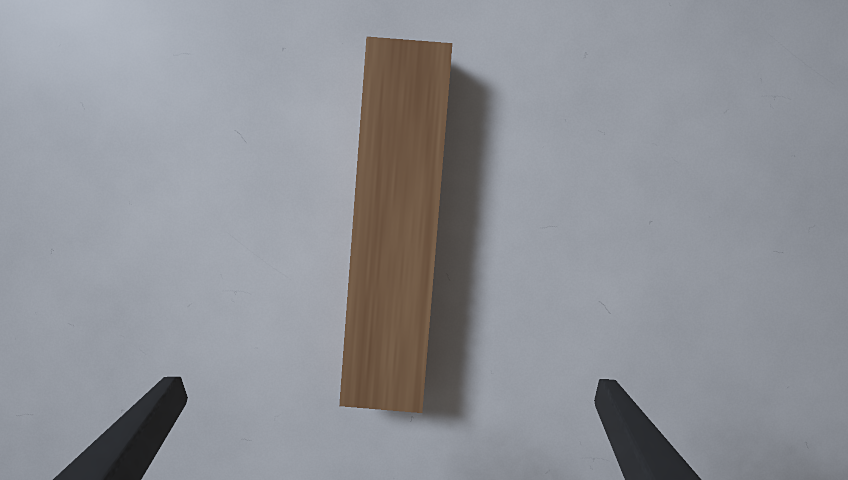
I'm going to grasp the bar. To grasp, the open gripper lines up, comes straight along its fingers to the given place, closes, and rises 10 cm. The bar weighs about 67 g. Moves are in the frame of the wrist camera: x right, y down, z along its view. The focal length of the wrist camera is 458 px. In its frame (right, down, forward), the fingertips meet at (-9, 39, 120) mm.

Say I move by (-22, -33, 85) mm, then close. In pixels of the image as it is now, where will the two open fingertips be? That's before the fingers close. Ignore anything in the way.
(235, 252) and (475, 253)

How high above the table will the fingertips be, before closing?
5 mm

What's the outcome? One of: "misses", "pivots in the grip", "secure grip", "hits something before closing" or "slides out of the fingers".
secure grip
